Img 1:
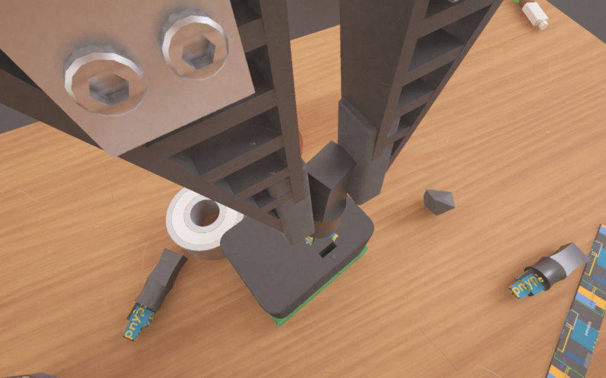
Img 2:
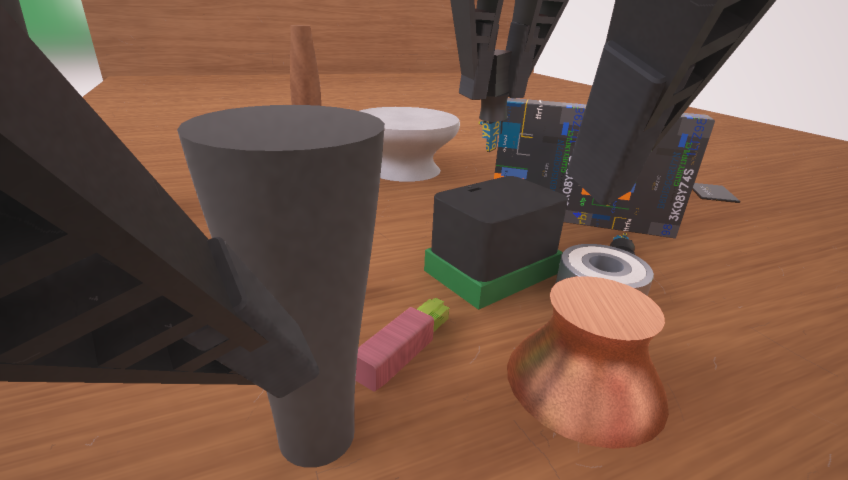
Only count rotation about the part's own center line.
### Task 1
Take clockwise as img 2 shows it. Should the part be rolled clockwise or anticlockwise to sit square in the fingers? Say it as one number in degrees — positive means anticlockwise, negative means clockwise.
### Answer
-19.0
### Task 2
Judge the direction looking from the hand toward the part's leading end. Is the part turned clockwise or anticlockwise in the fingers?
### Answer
Anticlockwise
